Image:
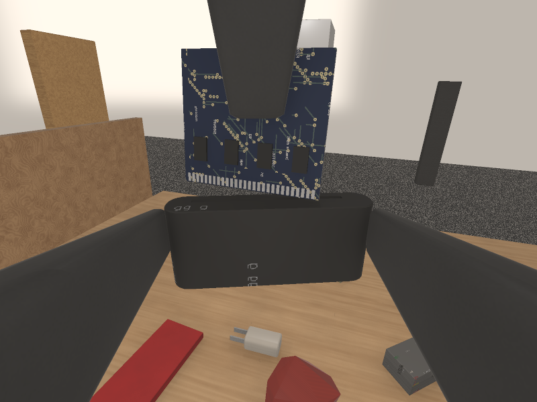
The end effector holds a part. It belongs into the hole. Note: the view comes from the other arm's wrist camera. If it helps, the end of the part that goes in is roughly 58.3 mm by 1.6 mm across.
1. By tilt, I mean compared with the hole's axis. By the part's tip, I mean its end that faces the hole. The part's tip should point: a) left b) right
b

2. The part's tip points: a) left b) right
a

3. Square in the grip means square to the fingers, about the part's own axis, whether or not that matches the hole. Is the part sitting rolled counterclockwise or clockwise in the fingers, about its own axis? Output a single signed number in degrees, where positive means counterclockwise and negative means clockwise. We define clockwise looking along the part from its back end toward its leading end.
-25

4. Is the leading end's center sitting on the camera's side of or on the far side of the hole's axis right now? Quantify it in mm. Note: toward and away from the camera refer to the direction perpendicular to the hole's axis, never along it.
Far side, 6.4 mm

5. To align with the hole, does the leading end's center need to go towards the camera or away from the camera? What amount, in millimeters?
Towards, 6.4 mm

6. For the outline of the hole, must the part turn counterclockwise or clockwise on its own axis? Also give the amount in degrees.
Counterclockwise, 23°

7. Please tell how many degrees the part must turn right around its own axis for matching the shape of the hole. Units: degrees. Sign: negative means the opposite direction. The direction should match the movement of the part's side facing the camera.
23

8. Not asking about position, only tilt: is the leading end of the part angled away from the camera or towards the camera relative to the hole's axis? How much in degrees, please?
Towards, 4°

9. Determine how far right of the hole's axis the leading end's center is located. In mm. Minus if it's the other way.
-8.0

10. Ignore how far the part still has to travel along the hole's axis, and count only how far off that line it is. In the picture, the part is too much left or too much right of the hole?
Too much left

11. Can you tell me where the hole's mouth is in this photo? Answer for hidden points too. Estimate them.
(268, 198)

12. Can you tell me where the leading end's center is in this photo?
(248, 189)

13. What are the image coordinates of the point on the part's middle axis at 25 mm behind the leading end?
(250, 127)

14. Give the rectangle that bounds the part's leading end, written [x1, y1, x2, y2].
[187, 180, 316, 200]

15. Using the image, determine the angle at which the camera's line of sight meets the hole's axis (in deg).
68°

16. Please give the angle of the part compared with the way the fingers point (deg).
5°

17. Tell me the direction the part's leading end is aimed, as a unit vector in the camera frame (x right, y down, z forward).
[-0.06, 0.95, 0.31]

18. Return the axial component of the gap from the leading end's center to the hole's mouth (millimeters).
1.6 mm

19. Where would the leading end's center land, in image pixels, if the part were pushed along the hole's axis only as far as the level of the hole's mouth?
(248, 193)

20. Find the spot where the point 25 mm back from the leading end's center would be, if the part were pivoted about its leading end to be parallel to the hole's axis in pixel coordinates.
(246, 127)
